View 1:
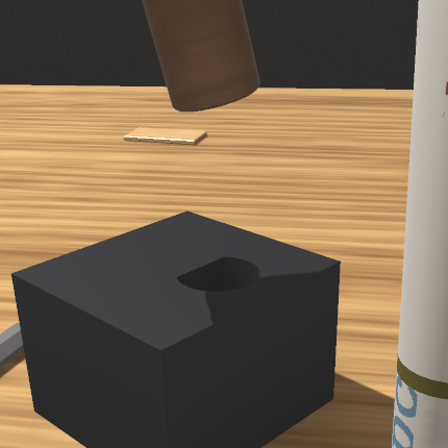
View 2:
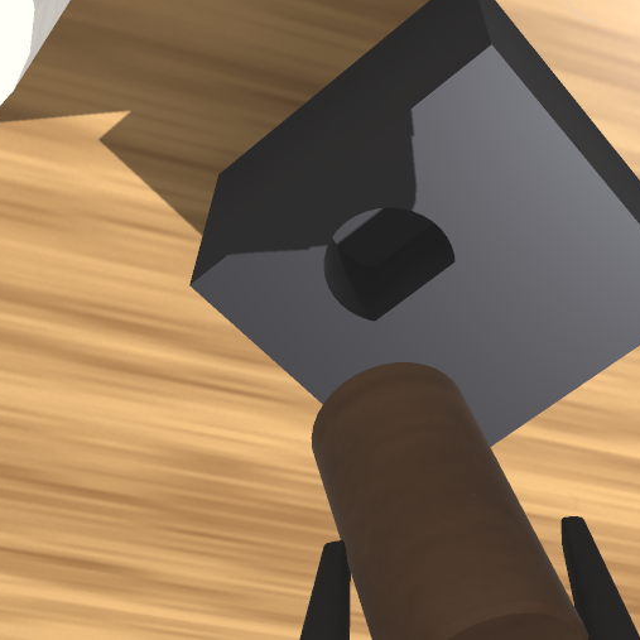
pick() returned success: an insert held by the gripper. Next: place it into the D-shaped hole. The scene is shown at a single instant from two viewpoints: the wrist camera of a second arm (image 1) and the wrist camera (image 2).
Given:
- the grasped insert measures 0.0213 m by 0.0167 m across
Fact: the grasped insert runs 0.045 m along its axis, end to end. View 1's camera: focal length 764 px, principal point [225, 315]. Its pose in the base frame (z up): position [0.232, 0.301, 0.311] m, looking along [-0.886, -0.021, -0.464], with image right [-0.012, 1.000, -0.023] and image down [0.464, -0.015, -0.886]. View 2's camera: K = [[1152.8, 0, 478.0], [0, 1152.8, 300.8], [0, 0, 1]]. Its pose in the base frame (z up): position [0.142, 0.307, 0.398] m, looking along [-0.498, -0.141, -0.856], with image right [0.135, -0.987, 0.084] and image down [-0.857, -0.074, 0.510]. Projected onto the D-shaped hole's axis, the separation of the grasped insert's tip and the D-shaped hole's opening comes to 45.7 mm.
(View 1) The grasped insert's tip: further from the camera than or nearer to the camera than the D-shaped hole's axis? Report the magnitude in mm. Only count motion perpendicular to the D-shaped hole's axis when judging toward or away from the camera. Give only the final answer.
Nearer, 0.9 mm
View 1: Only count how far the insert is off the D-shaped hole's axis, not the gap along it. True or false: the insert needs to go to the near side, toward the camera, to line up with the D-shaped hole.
False
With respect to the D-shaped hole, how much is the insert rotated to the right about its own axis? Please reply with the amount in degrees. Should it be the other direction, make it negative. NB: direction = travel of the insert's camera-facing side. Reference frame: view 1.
-35
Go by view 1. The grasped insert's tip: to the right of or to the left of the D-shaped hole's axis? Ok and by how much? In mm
Right, 0.9 mm
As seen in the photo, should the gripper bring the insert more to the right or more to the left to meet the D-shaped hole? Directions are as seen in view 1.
It should bring it more to the left.
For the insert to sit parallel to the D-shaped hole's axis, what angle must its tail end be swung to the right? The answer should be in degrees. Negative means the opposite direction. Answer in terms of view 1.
13
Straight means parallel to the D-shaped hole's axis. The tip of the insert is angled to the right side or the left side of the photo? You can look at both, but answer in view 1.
It is angled to the right side.
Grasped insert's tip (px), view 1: [216, 97]
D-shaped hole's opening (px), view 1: [218, 273]
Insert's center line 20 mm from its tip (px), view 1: [194, 8]
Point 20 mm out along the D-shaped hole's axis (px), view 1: [216, 200]
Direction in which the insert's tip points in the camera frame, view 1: [0.25, 0.85, 0.47]
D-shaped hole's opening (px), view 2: [389, 266]
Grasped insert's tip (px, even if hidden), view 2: [389, 426]
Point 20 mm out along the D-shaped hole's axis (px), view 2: [392, 330]
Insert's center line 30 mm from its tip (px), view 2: [454, 581]
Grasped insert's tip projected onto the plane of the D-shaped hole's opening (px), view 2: [384, 262]
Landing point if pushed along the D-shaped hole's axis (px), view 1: [221, 274]
